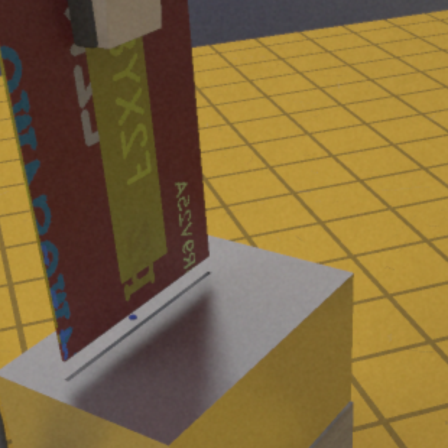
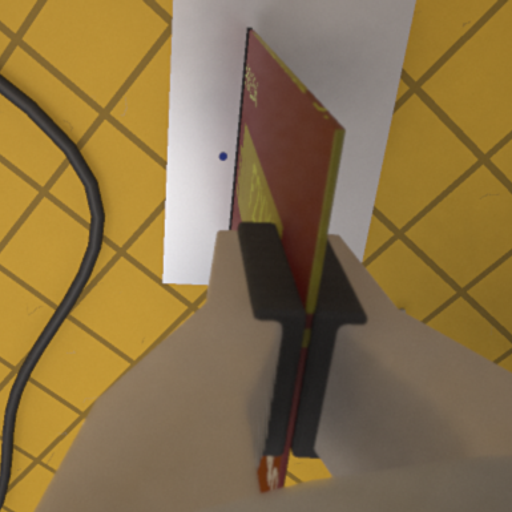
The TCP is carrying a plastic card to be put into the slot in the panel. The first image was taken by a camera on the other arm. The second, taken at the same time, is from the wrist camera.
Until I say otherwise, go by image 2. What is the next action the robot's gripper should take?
It's lined up and straight, so push it straight in.
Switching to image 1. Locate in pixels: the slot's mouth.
(144, 321)
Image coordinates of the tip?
(142, 304)
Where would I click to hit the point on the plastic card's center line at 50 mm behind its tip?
(112, 95)
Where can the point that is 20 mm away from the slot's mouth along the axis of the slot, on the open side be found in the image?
(133, 247)
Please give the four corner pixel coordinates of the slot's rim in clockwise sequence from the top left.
(67, 377), (205, 273), (209, 274), (71, 379)
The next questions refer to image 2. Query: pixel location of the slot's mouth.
(238, 156)
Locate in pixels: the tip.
(239, 161)
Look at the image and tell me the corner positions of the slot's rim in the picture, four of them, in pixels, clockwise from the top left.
(246, 32), (252, 32), (231, 260), (225, 260)
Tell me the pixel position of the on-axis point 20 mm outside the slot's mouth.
(245, 183)
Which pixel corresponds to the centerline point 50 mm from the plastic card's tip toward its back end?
(262, 251)
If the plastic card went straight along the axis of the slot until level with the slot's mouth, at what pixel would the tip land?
(238, 156)
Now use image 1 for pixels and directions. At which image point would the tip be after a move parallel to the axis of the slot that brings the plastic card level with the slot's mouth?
(144, 321)
